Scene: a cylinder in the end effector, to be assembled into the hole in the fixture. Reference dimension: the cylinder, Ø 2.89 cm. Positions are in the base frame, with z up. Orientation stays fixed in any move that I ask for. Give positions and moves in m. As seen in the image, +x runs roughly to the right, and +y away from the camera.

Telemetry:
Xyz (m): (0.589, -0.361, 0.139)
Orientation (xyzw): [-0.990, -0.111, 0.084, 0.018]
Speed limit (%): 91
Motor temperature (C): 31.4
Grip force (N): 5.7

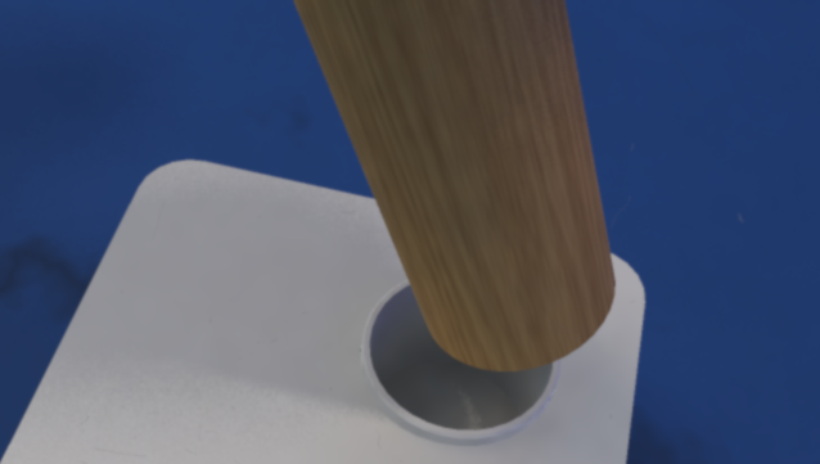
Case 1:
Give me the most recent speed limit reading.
91%

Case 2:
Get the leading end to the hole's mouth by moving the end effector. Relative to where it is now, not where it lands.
(-0.006, -0.001, -0.016)
